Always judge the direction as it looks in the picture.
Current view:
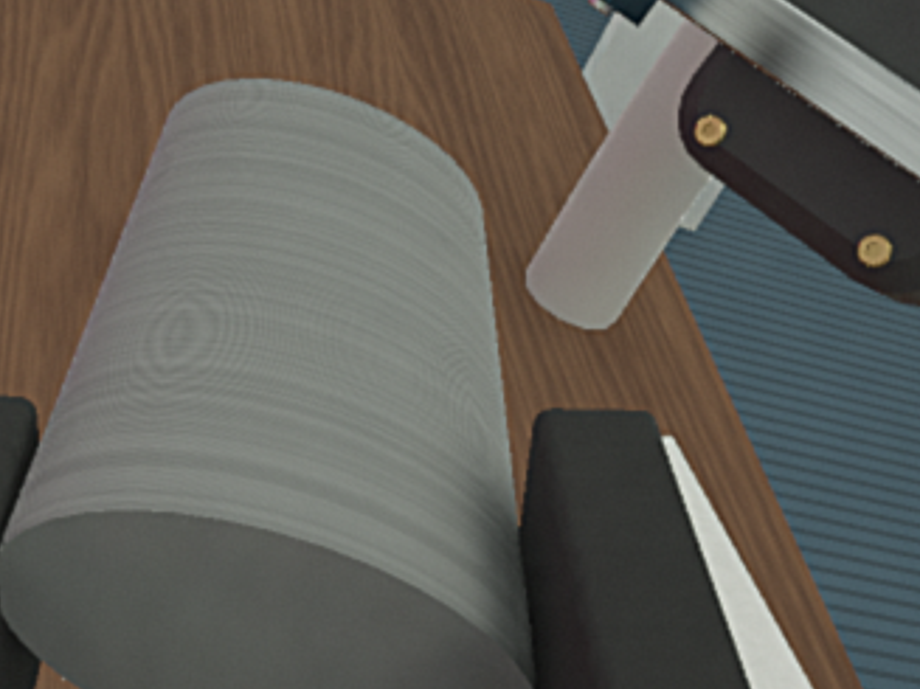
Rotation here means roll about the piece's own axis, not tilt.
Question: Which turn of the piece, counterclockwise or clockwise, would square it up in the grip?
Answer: Counterclockwise
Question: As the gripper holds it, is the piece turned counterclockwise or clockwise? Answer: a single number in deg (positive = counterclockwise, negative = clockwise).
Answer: -20
